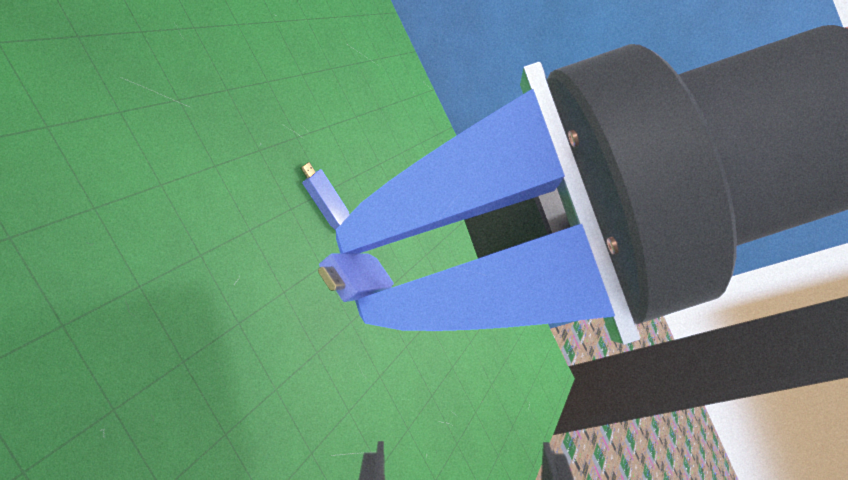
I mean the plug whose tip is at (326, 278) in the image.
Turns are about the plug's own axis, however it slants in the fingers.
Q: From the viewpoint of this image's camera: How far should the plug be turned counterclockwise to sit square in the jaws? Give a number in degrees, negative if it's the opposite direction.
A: -17.8

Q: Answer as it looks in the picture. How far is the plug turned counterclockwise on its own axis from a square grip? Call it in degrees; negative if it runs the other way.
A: 17.8

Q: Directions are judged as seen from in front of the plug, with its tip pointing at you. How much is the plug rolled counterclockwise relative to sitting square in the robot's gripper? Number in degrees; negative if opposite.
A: 17.8
